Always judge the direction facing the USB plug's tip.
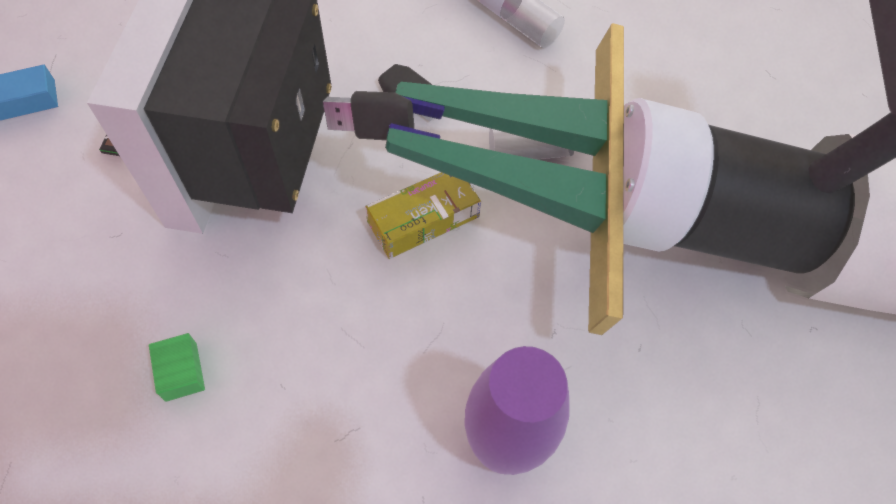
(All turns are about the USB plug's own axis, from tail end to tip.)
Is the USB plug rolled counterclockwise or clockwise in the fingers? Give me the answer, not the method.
Counterclockwise

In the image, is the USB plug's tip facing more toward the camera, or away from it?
Away

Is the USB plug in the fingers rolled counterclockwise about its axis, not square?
Yes
